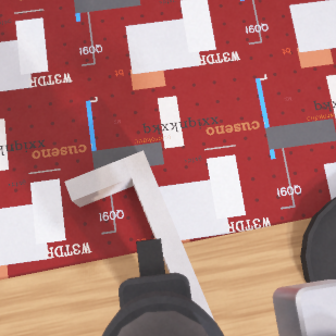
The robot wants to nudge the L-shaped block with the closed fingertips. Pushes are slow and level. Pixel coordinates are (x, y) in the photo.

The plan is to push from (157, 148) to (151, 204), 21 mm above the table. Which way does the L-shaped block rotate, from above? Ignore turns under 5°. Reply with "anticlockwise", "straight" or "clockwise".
anticlockwise
